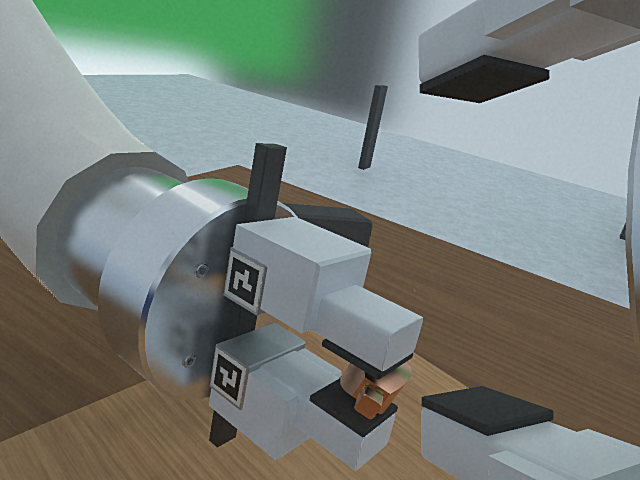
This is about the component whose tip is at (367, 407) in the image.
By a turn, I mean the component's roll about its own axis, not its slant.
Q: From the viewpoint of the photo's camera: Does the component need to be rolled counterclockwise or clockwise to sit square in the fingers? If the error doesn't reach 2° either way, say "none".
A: Counterclockwise
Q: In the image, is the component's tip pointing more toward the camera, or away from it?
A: Toward
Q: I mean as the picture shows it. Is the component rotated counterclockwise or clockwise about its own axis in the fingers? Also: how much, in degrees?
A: 18° clockwise
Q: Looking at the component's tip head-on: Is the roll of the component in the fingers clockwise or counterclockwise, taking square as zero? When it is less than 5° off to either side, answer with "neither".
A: Clockwise
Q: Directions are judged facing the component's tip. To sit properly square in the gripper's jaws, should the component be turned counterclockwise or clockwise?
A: Counterclockwise
